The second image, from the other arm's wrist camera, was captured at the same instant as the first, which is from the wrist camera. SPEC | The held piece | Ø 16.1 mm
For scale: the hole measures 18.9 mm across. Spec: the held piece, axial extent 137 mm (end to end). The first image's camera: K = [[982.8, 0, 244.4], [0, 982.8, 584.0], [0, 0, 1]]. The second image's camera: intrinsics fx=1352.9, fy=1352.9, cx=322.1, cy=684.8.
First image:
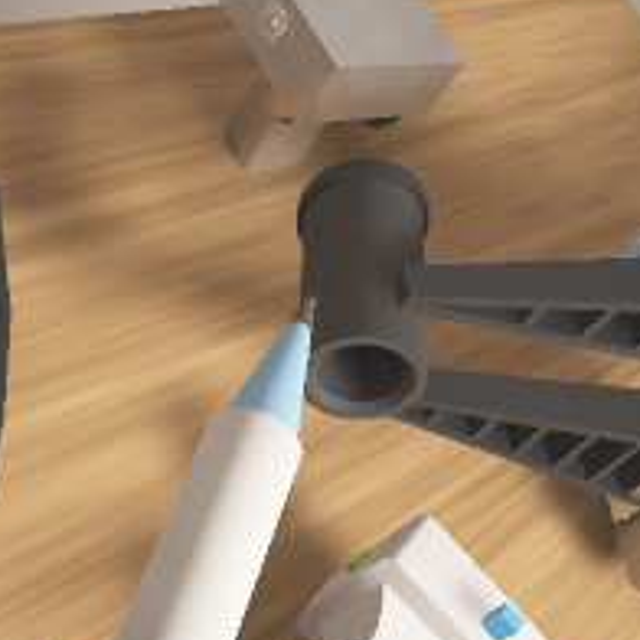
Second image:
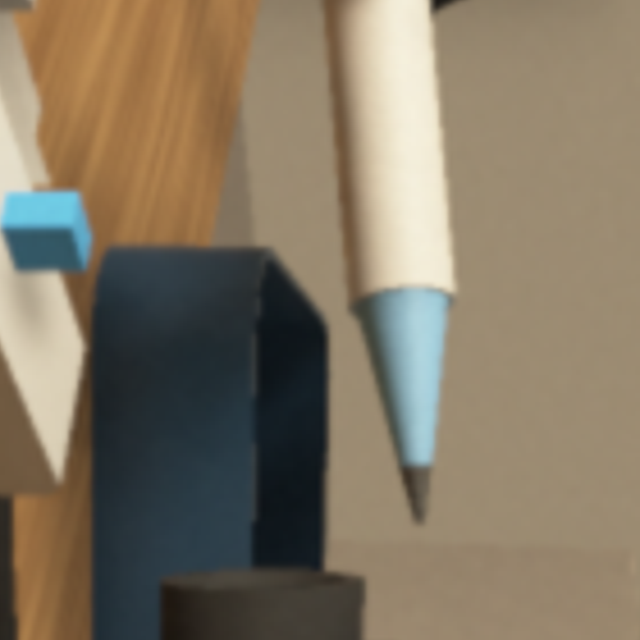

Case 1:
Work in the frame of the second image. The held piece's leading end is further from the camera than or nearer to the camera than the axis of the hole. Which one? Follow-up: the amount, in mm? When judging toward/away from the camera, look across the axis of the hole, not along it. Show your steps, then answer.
The second image: leading end at (420, 522), hole at (262, 578)
The first image: leading end at (310, 298), hole at (361, 380)
Let g be the gap along the axis, d the offset away from the second image's camera, and s the offset to the right in the second image
s ≈ 22.1 mm
In the second image it looks 8.3 mm out along the axis: 0.99 g + 0.1 d - 0.01 s = 8.3
In the first image it looks -9.1 mm across the axis (right is positive): -0.86 d + 0.51 s = -9.1
Solving: g = 6.2 mm, d = 23.7 mm
=> 23.7 mm further
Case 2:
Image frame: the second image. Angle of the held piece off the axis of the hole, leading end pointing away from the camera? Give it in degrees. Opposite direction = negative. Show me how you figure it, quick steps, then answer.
If it were straight, the held piece would be seen about 87° from end-on
It's seen about 100° from end-on
Its tail end leans 100 - 87 = 13° further from the camera, so its leading end points nearer to the camera
=> -13
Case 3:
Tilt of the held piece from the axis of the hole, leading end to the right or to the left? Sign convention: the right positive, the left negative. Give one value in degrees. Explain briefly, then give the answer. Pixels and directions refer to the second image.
Leading end at (420, 522)
50 mm back along its center line: (392, 195)
If it were straight, that would be at (425, 168)
The difference has a component of 29.1 px to the left
At about 6.84 px/mm, that's 29.1 / 6.84 = 4.3 mm
Its tail end leans asin(4.3 / 50) = 5° that way, so its leading end points to the right
=> 5
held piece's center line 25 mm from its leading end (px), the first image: (269, 404)
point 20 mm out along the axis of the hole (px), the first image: (360, 461)
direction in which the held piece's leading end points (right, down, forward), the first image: [0.31, -0.84, 0.45]
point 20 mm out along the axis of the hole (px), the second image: (261, 425)
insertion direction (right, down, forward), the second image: [0.00, 0.98, 0.18]
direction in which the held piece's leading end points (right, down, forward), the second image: [0.08, 0.99, -0.06]
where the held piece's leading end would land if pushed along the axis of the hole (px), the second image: (419, 563)
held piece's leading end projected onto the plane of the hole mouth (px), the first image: (311, 272)
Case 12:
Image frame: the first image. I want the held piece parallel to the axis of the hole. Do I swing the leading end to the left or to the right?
left
